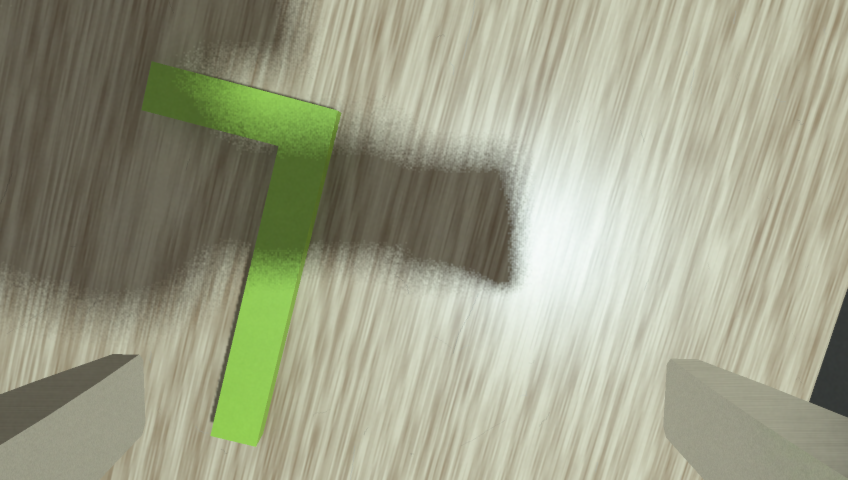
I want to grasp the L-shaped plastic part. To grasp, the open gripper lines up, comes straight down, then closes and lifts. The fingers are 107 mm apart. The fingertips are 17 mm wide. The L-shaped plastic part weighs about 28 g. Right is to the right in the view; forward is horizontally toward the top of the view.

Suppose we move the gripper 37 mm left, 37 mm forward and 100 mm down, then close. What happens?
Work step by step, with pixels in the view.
Open fingertips: (142, 187) and (454, 191)
Their height above the table: 5 mm
Way in: clear.
The fingers overlap it by 7 mm from their tips.
Width at the pads: 20 mm
Once gripped, the pads press on it head-on.
Weight: about 28 g
Center of mass: (260, 228), 18 mm horizontally from the middle of where it's gripped
The pads can hold that.
Answer: It's held firmly, and lifts cleanly.
